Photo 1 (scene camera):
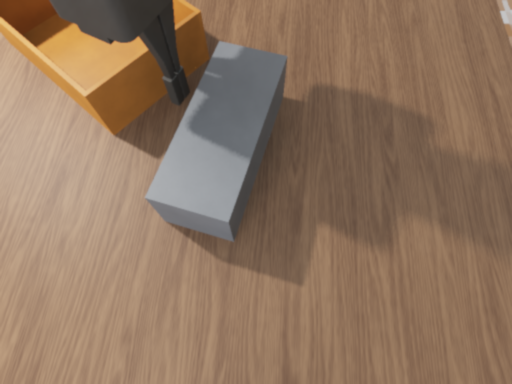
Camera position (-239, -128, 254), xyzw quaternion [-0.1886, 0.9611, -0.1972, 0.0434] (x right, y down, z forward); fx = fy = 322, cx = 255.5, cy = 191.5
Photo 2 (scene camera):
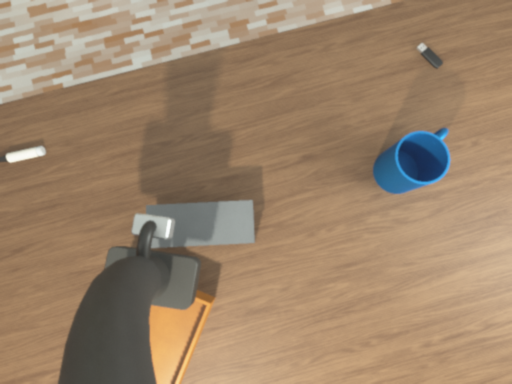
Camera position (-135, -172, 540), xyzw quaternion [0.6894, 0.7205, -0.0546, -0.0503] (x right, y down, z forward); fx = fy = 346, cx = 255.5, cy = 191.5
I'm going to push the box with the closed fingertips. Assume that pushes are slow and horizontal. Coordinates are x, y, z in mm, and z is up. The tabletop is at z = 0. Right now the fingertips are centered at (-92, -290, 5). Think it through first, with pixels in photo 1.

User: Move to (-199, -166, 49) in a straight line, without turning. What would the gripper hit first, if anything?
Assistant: Path of the gripper's tip: (180, 97) to (222, 245)
Height above the table: 5 mm to 49 mm
After 48 mm, a finger hits the box at (192, 98).
Answer: The box
